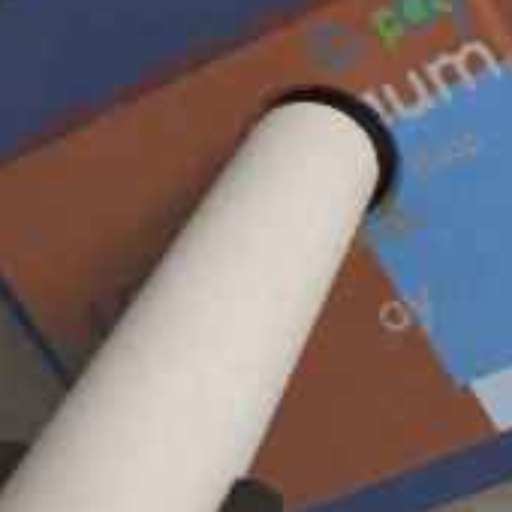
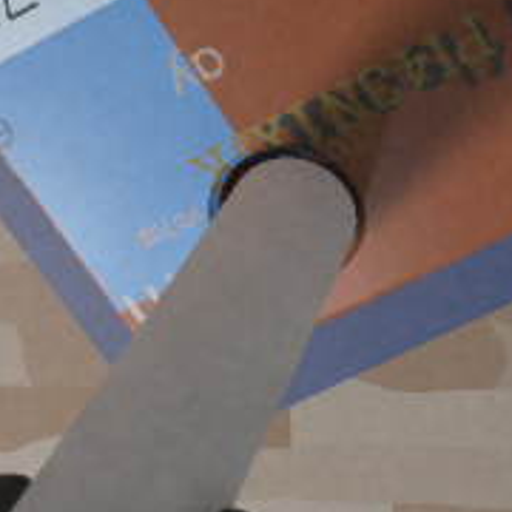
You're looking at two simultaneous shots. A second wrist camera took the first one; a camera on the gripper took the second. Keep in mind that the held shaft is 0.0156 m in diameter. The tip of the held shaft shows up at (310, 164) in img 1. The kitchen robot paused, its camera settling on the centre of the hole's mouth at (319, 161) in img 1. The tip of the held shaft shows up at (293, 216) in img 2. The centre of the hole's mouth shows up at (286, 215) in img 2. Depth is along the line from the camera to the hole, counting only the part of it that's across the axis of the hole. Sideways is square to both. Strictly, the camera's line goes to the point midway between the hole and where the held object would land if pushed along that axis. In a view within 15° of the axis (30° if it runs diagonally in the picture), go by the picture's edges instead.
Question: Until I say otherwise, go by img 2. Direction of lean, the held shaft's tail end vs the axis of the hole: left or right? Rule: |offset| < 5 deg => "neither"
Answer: neither
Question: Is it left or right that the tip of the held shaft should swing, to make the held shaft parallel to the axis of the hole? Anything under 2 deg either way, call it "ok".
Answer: Left
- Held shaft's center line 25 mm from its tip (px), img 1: (242, 285)
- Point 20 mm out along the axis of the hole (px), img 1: (258, 251)
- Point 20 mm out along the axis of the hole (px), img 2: (246, 305)
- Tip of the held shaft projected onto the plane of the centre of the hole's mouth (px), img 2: (294, 214)
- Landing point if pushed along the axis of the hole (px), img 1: (312, 162)
